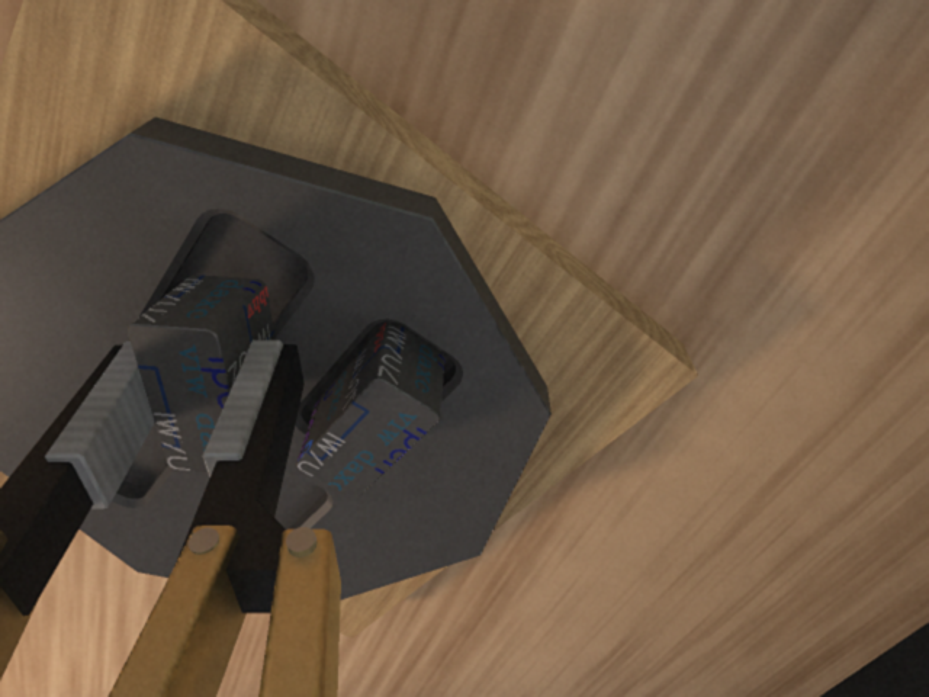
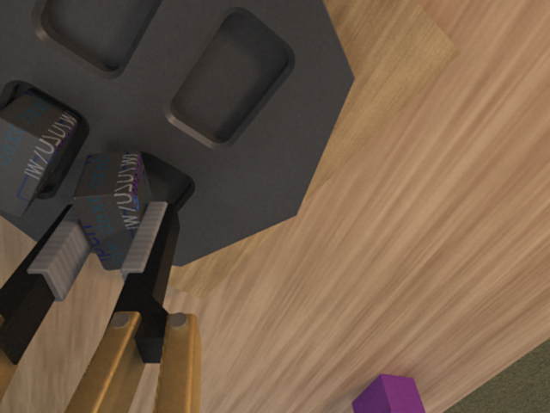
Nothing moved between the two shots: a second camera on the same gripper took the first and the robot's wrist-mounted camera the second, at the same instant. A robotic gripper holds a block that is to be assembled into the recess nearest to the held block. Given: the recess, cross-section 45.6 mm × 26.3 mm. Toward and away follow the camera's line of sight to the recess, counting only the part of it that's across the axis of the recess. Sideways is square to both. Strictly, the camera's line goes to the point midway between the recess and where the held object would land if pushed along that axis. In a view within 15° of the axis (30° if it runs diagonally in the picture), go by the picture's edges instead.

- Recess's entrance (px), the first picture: x=222, y=305
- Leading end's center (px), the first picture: x=240, y=347
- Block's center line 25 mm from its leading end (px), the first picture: x=191, y=403
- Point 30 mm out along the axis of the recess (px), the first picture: x=175, y=378
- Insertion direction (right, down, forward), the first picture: [0.02, -0.58, 0.82]
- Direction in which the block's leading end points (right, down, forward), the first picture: [0.13, -0.51, 0.85]
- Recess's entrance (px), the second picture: x=142, y=202
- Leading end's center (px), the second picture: x=126, y=190
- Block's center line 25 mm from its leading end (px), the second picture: x=117, y=234
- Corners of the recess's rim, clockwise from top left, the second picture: x=138, y=151, x=195, y=183, x=145, y=245, x=92, y=221
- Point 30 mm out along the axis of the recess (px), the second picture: x=124, y=251
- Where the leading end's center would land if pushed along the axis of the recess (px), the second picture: x=128, y=185
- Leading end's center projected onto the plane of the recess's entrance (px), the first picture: x=245, y=337
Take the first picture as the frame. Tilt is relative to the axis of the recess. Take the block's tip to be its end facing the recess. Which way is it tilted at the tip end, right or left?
right
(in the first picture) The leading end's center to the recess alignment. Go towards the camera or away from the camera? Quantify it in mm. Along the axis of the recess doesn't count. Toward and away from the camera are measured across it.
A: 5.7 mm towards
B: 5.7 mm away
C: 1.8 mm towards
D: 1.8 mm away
A
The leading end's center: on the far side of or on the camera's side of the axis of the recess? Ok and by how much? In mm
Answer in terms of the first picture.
Far side, 5.7 mm
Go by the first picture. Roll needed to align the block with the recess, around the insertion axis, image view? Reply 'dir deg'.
cw 39
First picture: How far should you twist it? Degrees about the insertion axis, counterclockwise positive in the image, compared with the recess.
-39
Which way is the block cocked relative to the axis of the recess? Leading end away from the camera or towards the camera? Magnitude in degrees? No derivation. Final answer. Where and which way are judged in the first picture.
0°
